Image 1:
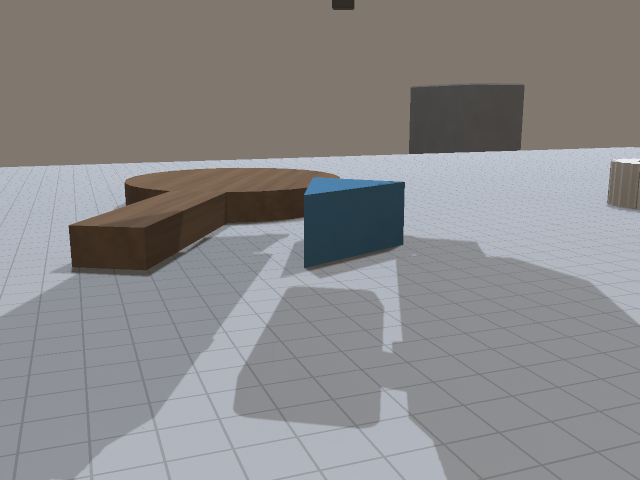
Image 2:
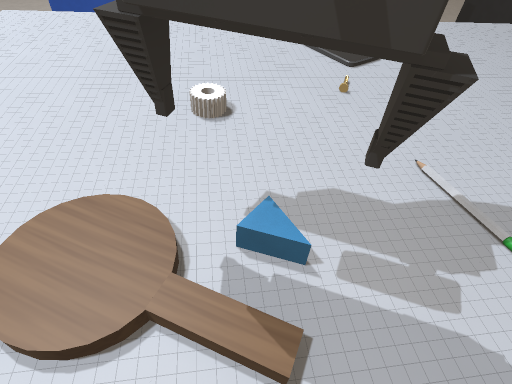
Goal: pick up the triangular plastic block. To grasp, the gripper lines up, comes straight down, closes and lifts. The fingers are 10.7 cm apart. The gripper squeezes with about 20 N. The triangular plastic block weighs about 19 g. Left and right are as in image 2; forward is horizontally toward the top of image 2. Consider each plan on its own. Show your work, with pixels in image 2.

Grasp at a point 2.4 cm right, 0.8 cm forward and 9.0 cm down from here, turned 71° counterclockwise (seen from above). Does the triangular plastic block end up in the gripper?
Open fingertips: [239, 281] and [319, 193]
Their height above the table: 0.4 cm
Way in: clear.
The fingers overlap it by 2.0 cm from their tips.
Width at the pads: 2.2 cm
Once gripped, the pads press on it about 20° from head-on.
Weight: about 19 g
Center of mass: [270, 231], 0.5 cm horizontally from the middle of where it's gripped
The pads can hold that.
Answer: Yes

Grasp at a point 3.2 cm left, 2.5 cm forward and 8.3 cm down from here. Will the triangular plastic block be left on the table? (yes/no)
Open fingertips: [150, 186] and [279, 224]
Their height above the table: 1.0 cm
Way in: a finger hits the triangular plastic block at [281, 217].
Answer: yes

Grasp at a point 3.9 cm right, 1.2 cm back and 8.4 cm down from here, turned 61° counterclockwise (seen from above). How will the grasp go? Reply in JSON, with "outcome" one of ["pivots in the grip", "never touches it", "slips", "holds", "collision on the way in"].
Open fingertips: [252, 297] and [353, 213]
Their height above the table: 1.0 cm
Way in: a finger hits the paddle at [249, 305].
Answer: {"outcome": "collision on the way in"}
